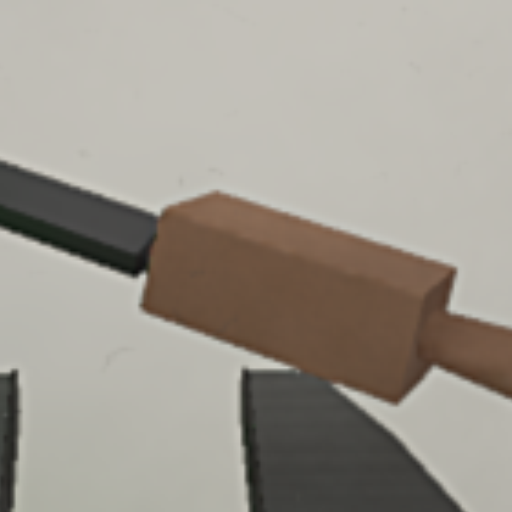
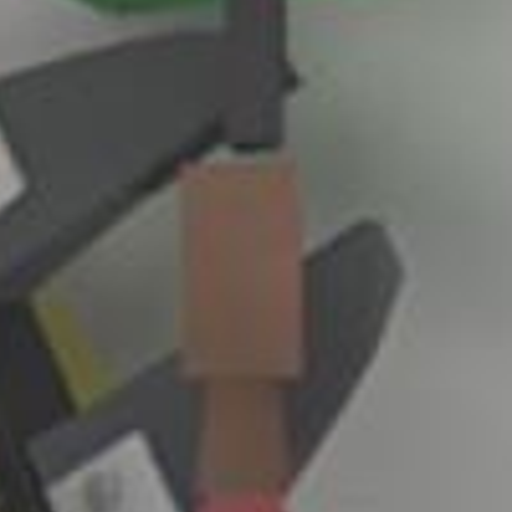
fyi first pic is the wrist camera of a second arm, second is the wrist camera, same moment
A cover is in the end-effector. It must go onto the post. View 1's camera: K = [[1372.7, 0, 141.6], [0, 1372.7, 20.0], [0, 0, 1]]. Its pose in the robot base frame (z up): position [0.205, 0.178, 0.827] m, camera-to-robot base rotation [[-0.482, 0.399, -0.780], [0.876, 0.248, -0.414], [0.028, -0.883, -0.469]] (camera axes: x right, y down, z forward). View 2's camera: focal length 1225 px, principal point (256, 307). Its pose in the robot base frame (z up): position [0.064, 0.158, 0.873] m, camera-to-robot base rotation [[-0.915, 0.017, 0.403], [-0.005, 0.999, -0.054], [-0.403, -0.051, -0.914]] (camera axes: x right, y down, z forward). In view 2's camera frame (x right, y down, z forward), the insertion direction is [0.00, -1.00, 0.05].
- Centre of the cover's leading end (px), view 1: (178, 247)
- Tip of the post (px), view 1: (159, 250)
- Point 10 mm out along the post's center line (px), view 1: (262, 288)
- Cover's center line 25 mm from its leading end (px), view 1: (461, 345)
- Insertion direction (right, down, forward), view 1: [-0.88, -0.25, 0.41]
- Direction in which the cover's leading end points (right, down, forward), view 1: [-0.88, -0.24, 0.40]
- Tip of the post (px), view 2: (254, 151)
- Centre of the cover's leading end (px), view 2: (240, 170)
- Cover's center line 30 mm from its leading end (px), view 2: (243, 449)
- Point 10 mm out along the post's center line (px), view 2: (254, 242)
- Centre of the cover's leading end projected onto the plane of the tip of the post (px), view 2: (240, 149)
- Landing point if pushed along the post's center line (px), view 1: (154, 239)
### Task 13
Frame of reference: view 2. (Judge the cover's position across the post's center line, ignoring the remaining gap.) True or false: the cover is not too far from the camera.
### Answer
True
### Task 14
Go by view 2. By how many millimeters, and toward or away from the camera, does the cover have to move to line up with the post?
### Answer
1.3 mm away from the camera.
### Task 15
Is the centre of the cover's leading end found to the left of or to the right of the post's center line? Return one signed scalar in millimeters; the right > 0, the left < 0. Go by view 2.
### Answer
-1.5
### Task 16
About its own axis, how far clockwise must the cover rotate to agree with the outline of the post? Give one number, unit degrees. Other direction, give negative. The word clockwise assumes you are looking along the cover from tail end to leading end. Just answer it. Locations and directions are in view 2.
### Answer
-24
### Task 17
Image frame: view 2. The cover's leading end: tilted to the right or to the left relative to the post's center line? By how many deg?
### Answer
Left, 1°
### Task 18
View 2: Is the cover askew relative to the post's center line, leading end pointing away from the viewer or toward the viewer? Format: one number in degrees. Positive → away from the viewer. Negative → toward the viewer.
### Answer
0
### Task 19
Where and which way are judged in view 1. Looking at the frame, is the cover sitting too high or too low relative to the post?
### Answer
Too high
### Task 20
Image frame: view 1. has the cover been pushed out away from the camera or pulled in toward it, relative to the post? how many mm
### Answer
pulled in toward the camera, 1.8 mm
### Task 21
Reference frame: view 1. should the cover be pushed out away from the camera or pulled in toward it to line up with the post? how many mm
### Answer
pushed out away from the camera, 1.8 mm
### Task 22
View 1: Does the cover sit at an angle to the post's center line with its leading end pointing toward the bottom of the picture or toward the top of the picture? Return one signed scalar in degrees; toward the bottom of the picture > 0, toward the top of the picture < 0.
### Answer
1
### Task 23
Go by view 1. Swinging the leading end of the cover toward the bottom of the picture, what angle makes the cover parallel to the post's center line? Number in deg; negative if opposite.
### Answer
-1
